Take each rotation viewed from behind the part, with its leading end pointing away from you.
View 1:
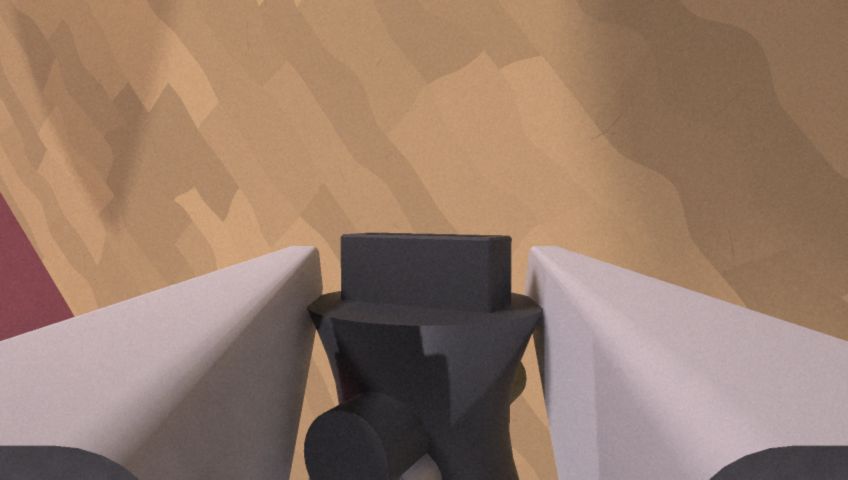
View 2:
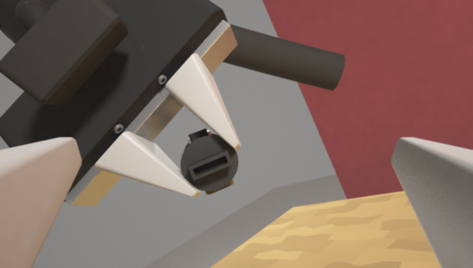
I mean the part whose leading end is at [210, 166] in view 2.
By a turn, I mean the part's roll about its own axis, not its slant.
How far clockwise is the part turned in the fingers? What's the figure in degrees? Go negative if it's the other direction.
-27.2
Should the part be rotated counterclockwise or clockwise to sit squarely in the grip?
Clockwise
